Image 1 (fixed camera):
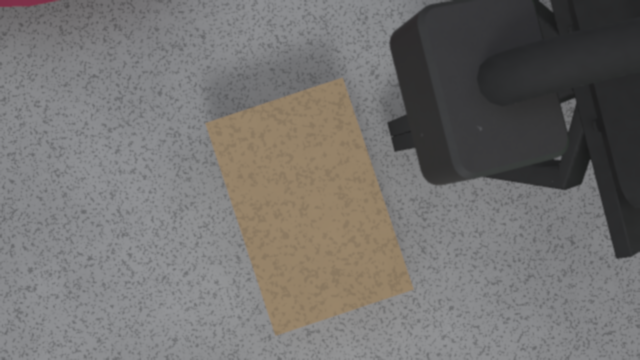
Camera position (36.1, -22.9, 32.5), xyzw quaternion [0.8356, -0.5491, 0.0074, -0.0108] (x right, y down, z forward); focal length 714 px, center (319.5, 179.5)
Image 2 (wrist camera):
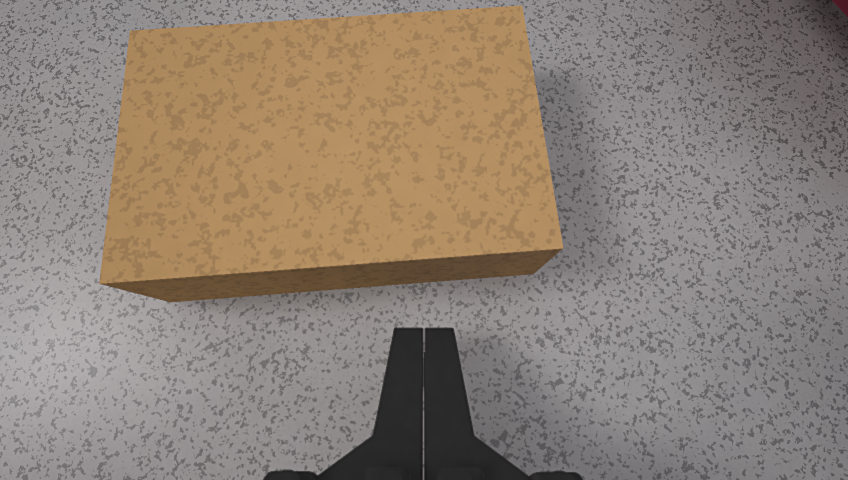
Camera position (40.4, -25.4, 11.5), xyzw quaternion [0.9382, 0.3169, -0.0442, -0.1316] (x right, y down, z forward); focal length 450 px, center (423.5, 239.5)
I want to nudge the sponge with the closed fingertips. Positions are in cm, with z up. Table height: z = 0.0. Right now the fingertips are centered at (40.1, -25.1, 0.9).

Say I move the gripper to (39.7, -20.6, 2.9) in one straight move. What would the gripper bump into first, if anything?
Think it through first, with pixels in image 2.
Path of the gripper's tip: (423, 350) to (536, 158)
Height above the table: 0.9 cm to 2.9 cm
After 1.6 cm, a finger hits the sponge at (431, 264).
Answer: The sponge

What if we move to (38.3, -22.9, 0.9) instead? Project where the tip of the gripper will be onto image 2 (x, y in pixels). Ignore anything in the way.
(416, 232)

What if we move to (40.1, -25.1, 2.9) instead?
(423, 346)

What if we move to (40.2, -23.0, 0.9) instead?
(477, 283)

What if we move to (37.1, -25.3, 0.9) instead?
(316, 280)

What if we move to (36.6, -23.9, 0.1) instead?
(345, 232)
